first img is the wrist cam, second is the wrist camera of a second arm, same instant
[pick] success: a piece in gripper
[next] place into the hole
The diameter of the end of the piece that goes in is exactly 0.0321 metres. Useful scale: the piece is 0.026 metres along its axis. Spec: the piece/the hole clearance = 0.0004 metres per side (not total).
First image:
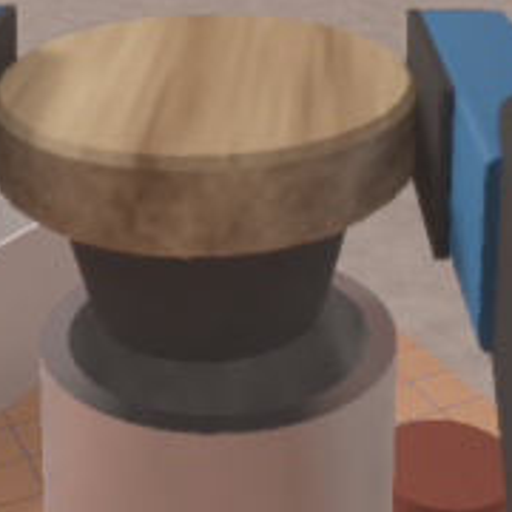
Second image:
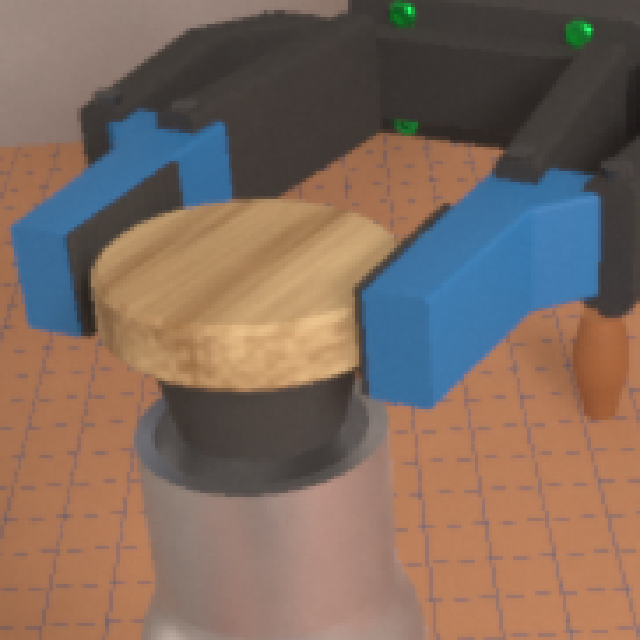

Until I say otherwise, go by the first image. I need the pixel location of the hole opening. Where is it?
(219, 327)
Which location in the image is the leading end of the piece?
(209, 296)
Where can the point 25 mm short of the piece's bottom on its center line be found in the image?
(205, 83)
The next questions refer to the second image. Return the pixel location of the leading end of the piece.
(260, 417)
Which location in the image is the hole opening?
(261, 425)
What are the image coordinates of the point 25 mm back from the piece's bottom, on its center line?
(250, 265)
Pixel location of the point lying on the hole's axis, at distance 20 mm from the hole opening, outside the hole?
(248, 309)
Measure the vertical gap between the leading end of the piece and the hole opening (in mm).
2.8 mm
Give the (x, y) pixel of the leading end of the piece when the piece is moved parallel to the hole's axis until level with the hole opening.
(262, 432)
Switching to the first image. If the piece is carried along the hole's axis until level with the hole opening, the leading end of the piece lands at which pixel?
(209, 319)
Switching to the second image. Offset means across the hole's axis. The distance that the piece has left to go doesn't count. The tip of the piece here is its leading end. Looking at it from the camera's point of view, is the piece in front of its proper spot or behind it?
front
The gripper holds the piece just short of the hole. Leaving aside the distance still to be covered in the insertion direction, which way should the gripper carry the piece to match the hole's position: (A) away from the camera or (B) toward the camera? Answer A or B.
A
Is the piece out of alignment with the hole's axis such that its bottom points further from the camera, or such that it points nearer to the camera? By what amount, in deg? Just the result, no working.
Nearer, 1 degree
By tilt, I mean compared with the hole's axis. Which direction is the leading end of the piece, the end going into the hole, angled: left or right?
left
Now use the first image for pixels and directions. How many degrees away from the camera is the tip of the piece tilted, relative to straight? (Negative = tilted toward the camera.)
2°
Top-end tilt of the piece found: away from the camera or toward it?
The top end is tilted 2° toward the camera.
